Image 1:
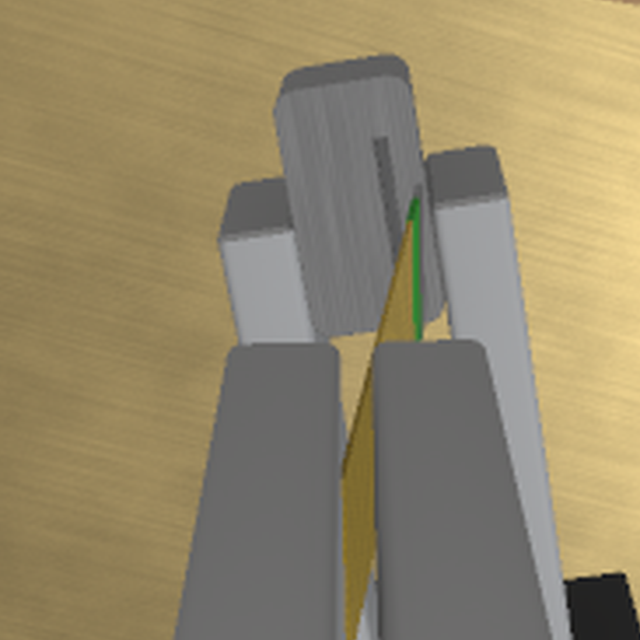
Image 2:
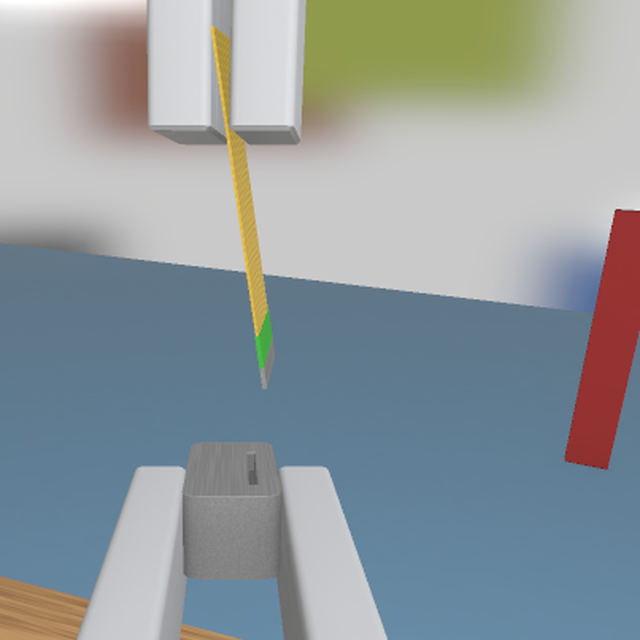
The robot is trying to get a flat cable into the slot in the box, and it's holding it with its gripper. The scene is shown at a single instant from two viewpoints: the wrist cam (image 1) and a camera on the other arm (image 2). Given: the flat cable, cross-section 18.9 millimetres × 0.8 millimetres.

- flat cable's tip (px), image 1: [420, 257]
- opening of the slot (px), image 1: [391, 212]
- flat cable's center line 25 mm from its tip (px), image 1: [394, 363]
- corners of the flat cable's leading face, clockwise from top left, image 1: [415, 183], [423, 184], [424, 327], [417, 327]
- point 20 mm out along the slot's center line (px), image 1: [392, 258]
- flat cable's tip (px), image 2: [269, 371]
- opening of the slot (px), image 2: [252, 467]
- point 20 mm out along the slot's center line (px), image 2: [252, 368]
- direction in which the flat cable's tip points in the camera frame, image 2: [0.15, 0.93, 0.32]
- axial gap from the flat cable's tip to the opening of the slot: 19.5 mm
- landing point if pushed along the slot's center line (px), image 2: [268, 468]
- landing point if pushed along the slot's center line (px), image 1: [416, 212]
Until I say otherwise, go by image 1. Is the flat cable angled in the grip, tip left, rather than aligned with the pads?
no
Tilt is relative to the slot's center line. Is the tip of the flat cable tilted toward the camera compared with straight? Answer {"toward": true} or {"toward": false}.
{"toward": true}
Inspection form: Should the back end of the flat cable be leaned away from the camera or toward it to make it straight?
The back end should be leaned 9° toward the camera.
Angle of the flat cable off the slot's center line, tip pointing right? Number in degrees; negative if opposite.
8
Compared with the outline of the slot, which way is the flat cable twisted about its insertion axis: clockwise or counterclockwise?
It's twisted clockwise.
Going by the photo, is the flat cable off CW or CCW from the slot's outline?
It's off 8° CW.
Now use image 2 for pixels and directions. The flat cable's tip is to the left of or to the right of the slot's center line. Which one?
right
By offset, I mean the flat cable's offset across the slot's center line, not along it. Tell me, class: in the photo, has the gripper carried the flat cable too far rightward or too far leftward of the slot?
It has carried it too far rightward.
